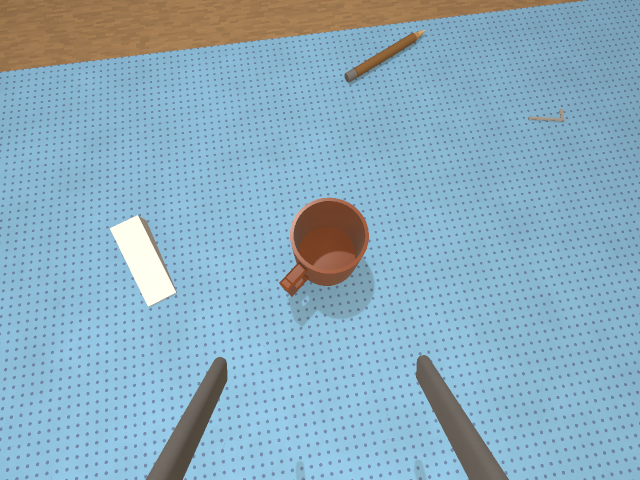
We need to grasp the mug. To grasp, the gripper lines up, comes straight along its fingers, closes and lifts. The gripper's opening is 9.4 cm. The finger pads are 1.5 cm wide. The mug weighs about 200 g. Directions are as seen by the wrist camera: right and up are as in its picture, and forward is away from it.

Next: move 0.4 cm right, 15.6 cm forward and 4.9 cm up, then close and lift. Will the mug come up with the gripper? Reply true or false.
true

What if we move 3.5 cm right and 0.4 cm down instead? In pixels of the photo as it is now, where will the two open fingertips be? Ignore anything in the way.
(297, 377) and (484, 375)

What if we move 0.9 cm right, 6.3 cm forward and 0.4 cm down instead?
(266, 338) and (401, 336)

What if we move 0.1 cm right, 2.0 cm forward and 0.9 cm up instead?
(239, 338) and (406, 337)

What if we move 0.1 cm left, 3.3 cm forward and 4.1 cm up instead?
(241, 278) and (397, 277)
